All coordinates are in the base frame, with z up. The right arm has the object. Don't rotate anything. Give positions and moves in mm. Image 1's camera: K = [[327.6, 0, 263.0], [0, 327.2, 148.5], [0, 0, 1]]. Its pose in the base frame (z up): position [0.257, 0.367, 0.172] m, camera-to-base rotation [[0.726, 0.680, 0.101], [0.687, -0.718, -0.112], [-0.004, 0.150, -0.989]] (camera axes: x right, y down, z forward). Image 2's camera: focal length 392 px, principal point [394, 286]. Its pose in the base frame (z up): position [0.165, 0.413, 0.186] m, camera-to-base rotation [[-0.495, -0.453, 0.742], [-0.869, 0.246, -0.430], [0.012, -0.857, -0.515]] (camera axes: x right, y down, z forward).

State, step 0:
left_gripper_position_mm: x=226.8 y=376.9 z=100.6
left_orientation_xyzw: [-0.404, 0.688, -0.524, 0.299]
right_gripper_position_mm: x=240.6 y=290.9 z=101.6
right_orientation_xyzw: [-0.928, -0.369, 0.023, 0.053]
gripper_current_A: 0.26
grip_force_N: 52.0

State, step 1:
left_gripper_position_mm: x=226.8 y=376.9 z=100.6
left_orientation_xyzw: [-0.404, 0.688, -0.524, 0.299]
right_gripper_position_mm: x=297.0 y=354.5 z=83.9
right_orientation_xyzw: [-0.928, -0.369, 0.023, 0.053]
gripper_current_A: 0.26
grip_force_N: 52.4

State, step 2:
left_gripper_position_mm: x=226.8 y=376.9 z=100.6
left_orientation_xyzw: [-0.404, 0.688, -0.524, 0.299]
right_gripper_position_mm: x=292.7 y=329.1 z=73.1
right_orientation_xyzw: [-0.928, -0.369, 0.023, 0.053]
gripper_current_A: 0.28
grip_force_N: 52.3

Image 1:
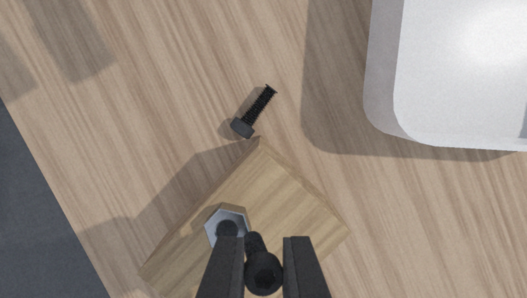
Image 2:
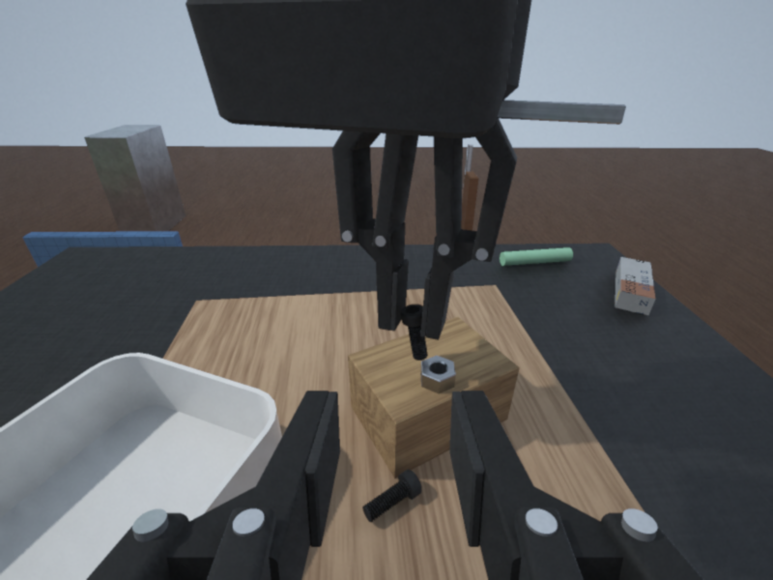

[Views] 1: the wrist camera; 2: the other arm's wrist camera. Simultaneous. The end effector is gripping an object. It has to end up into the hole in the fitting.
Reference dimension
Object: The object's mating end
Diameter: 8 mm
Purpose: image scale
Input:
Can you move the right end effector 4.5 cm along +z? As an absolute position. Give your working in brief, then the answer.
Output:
Now at x=292.7 y=329.1 z=73.1
Move by x=0.0 y=0.0 z=45.0
x: 292.7 + 0.0 = 292.7
y: 329.1 + 0.0 = 329.1
z: 73.1 + 45.0 = 118.1
=> x=292.7 y=329.1 z=118.1
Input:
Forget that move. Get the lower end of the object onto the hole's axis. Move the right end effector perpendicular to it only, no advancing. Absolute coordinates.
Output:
x=283.9 y=323.9 z=73.1
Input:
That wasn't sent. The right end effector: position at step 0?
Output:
x=240.6 y=290.9 z=101.6
